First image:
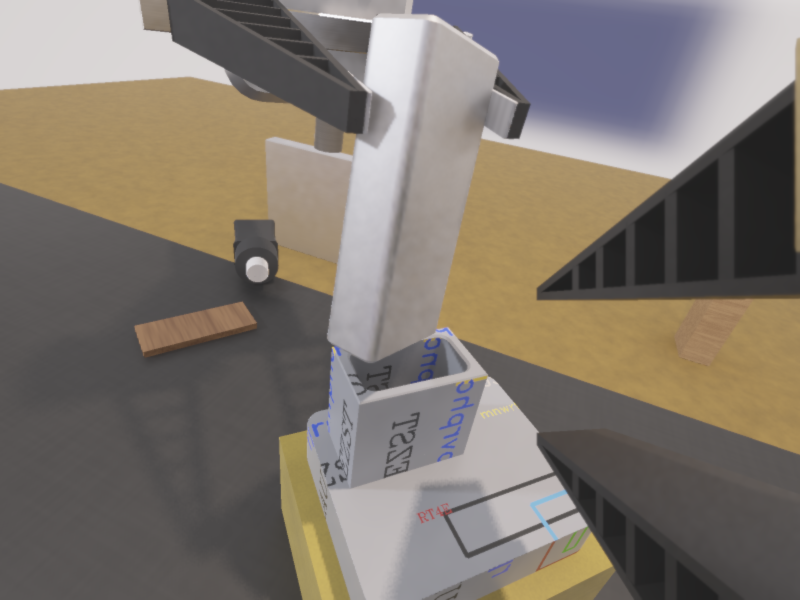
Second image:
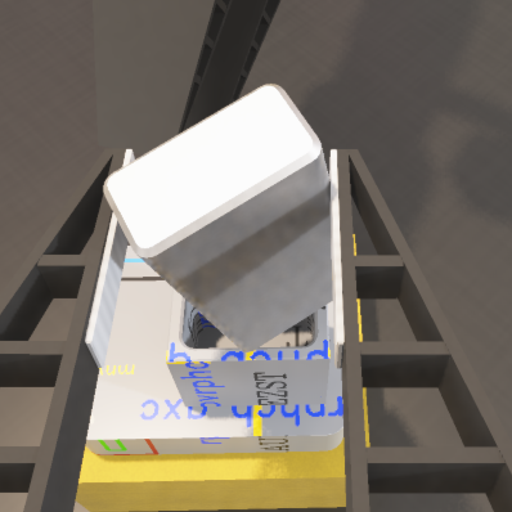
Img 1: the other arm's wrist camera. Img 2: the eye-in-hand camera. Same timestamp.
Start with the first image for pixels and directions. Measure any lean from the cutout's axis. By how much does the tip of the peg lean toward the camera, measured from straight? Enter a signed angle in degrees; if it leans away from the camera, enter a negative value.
13°
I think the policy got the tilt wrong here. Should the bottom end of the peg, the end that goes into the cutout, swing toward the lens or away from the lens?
away
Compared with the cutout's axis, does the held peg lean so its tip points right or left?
left
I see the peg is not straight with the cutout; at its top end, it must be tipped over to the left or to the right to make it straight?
It must be tipped to the left.
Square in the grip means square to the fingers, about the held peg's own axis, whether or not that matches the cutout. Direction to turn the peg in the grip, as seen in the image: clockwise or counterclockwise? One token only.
clockwise
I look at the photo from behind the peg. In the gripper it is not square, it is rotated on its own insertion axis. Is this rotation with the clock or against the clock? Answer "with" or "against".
against
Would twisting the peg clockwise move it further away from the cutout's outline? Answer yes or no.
No
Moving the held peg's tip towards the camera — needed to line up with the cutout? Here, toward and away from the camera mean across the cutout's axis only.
no
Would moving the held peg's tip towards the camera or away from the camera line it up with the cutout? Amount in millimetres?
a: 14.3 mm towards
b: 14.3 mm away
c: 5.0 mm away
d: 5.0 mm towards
c
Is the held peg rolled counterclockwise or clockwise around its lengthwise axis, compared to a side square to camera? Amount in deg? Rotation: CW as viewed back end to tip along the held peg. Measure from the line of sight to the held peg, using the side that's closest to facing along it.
clockwise, 32°
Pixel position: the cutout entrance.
[409, 360]
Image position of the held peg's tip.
[384, 337]
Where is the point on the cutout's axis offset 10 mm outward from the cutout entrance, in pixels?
[414, 332]
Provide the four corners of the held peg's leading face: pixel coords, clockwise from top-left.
[328, 342], [395, 317], [433, 334], [370, 364]
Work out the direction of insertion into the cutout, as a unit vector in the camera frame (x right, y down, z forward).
[-0.12, 0.83, 0.54]
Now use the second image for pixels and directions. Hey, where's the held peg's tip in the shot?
[285, 293]
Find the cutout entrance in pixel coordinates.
[249, 313]
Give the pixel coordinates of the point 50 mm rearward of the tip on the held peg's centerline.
[241, 217]
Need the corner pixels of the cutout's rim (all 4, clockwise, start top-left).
[185, 284], [313, 282], [315, 345], [180, 347]
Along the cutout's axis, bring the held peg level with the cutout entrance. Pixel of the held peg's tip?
[286, 311]
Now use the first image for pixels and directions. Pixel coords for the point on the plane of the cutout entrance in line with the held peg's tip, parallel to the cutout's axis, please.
[380, 366]
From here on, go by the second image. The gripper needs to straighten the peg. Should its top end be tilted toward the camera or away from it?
away
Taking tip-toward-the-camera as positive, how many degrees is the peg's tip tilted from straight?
-9 degrees
